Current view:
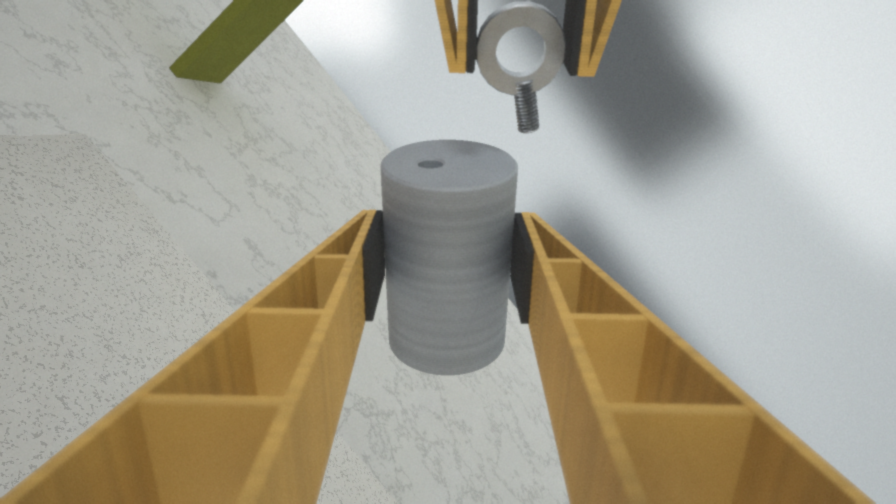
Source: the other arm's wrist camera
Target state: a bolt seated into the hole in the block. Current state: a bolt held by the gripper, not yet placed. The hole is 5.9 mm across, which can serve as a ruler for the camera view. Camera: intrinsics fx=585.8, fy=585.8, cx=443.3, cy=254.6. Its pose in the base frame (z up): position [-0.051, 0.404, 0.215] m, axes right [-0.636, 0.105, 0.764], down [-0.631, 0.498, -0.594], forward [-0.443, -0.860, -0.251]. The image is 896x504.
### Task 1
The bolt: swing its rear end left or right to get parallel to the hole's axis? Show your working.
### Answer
Leading end at (528, 128)
20 mm back along its center line: (518, 37)
If it were straight, that would be at (536, 33)
The difference has a component of 18.3 px left
At about 4.94 px/mm, that's 18.3 / 4.94 = 3.7 mm
Its rear end leans asin(3.7 / 20) = 11° that way, so its leading end points right
Final answer: right
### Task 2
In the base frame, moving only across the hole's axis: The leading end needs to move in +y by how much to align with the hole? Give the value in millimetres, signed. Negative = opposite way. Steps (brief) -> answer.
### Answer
Move right ≈ -21.8 mm, along [-0.64, 0.17, 0.75]
Move away from the camera ≈ -1.1 mm, along [-0.11, -0.99, 0.13]
y: -21.8 × 0.17 + -1.1 × -0.99 = -2.6 mm
Final answer: -2.6
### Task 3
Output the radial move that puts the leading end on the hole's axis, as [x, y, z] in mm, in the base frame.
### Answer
[14.0, -2.6, -16.5]
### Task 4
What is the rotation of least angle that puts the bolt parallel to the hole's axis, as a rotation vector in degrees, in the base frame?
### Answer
[3, -12, -3]
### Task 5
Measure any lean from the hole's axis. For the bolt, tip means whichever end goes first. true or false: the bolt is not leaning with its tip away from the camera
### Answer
false
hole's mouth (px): (430, 162)
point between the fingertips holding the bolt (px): (519, 65)
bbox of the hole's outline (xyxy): [417, 158, 443, 167]
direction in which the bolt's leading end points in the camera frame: [0.18, 0.80, 0.57]
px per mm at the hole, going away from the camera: 1.6
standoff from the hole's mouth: 8.3 mm
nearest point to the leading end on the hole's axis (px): (430, 127)
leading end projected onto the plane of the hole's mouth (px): (525, 164)
